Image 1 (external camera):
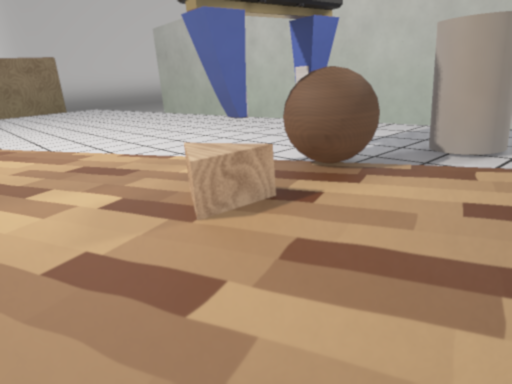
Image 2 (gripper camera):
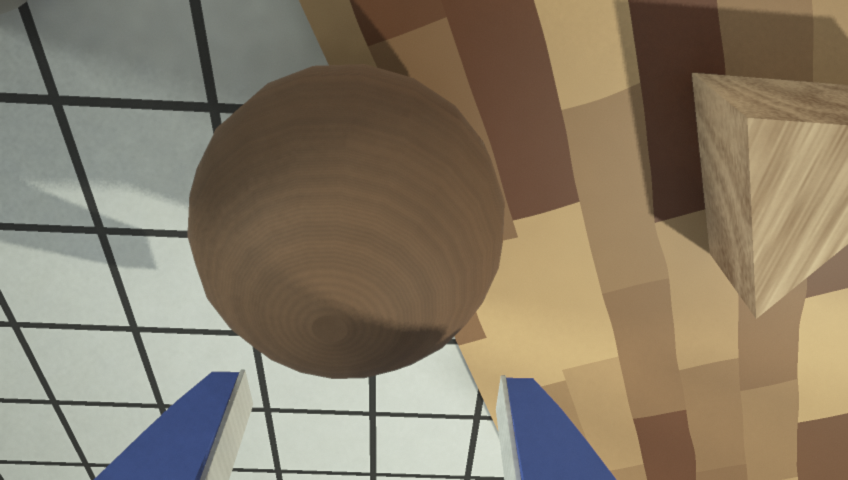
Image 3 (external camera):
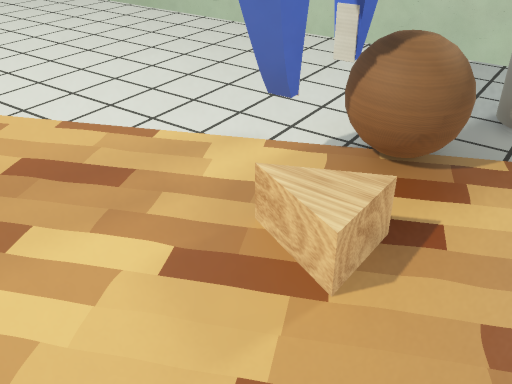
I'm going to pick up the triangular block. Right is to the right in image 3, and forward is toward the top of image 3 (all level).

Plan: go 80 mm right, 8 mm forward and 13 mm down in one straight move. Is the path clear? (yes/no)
no
